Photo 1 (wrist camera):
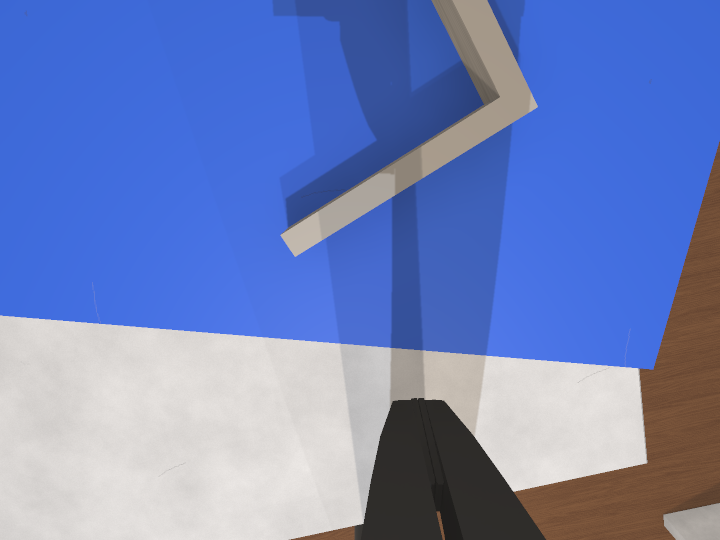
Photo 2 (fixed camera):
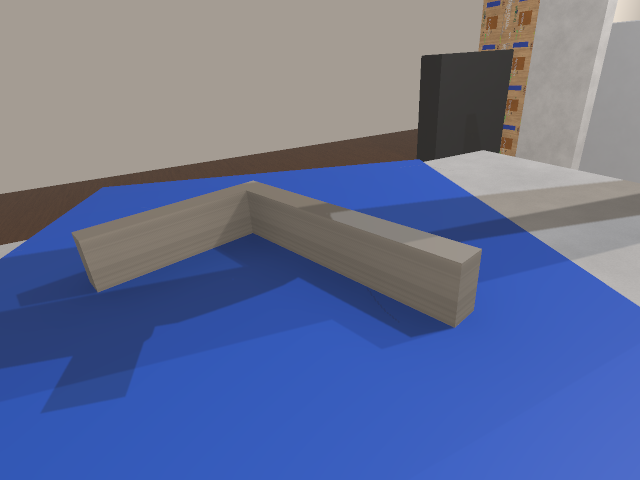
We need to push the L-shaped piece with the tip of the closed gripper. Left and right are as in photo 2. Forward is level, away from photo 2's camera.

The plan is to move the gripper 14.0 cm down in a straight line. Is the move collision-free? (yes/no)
yes
